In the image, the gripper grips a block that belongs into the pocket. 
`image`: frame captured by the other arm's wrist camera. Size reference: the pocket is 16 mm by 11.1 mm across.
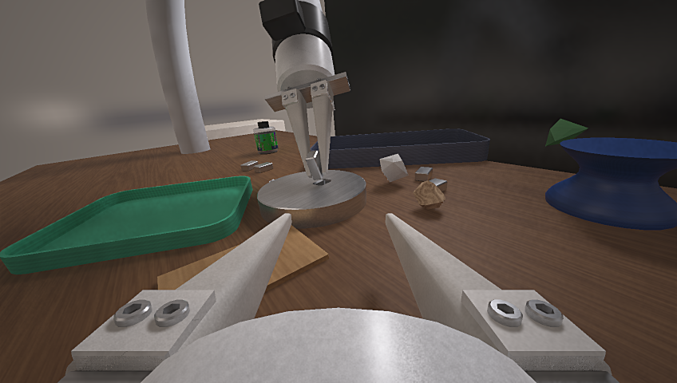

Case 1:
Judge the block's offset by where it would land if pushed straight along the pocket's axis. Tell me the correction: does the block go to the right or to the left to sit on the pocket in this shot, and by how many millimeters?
To the right, 2.3 millimeters

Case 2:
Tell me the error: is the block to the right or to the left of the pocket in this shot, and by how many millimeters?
To the left, 2.3 millimeters

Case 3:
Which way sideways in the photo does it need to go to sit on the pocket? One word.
right

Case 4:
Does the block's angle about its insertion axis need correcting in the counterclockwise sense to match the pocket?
No.

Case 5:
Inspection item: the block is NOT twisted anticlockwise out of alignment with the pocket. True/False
False

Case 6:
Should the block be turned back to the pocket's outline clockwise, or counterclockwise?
clockwise

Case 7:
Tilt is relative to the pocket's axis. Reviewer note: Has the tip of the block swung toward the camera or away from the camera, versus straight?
The tip has swung 13° away from the camera.

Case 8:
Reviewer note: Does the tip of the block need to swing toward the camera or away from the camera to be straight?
The tip needs to swing 13° toward the camera.

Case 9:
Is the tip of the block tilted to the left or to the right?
The tip is tilted to the right.

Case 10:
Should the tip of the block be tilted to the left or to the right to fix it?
The tip should be tilted to the left.

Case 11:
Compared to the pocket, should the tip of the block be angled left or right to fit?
Left.
